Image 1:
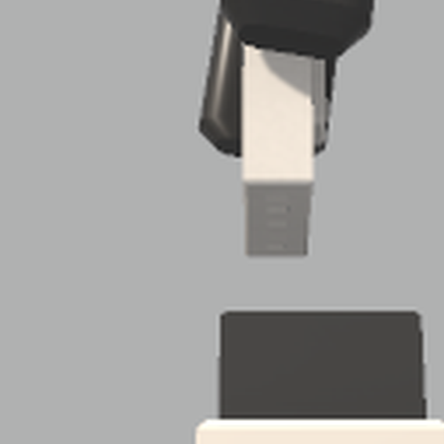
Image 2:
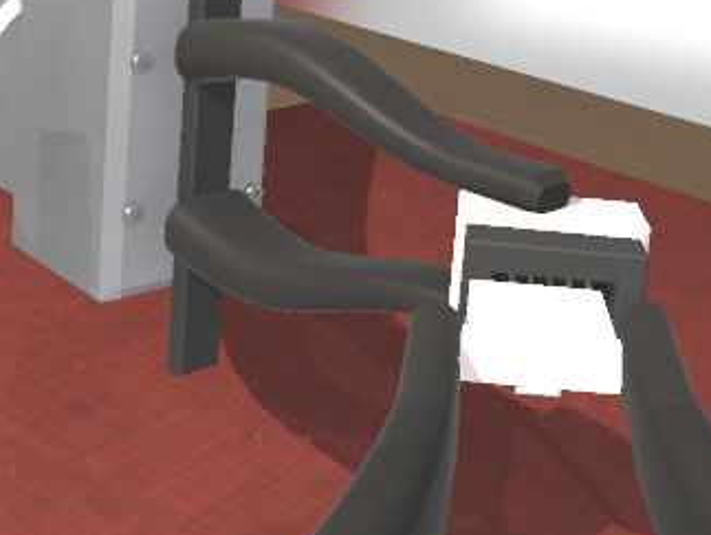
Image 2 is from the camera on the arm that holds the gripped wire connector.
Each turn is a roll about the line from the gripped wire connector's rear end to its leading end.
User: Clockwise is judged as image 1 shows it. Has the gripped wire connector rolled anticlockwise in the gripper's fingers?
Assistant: Yes

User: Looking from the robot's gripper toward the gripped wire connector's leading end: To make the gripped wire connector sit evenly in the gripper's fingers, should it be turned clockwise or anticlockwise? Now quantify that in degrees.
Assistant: Anticlockwise, 6°

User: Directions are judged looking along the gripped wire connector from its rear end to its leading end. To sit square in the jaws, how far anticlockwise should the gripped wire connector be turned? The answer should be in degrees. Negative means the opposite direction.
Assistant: 6

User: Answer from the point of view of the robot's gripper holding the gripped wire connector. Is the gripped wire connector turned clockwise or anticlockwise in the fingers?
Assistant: Clockwise
